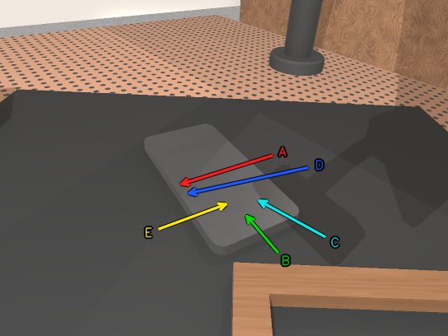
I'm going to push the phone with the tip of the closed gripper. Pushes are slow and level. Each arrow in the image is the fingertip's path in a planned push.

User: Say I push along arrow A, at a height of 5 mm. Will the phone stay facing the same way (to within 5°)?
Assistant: Yes

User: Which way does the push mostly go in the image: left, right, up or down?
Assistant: left
